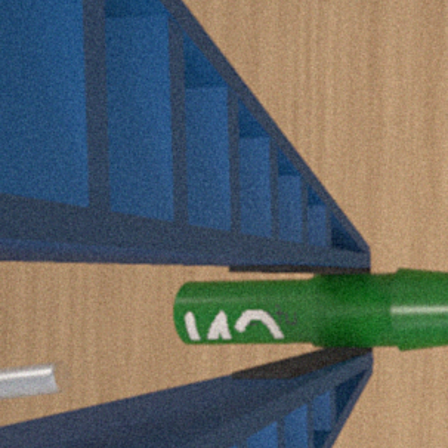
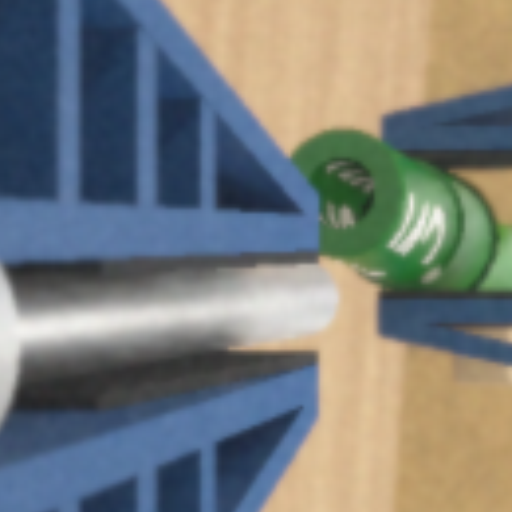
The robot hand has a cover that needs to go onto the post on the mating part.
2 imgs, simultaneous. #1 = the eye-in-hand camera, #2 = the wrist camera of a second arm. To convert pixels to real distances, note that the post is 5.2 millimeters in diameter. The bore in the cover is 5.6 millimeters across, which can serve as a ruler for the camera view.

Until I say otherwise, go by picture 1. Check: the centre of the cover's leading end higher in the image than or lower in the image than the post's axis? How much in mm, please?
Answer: 8 mm higher
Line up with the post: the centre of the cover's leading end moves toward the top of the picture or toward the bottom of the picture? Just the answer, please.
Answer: Down
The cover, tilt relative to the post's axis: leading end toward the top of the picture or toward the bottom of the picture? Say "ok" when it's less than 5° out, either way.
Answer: Up
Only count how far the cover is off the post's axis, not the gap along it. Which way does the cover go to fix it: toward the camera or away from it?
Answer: Toward the camera, 3 mm.
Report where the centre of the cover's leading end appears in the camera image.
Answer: [188, 313]
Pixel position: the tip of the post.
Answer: [63, 376]
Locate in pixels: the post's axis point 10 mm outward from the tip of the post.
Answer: [119, 369]
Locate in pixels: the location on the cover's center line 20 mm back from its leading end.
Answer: [307, 311]
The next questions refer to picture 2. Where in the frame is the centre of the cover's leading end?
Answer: [340, 192]
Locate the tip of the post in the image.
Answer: [302, 298]
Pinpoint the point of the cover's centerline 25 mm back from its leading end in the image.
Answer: [407, 227]
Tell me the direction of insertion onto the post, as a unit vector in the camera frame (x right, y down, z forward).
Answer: [-0.17, 0.00, -0.98]
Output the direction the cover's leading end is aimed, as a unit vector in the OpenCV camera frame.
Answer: [-0.17, -0.11, -0.98]
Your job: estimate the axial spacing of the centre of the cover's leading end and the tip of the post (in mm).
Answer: 21
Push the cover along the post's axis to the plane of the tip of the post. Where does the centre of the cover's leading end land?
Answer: [262, 186]
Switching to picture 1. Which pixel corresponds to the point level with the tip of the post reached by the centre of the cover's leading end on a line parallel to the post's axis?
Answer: [68, 328]
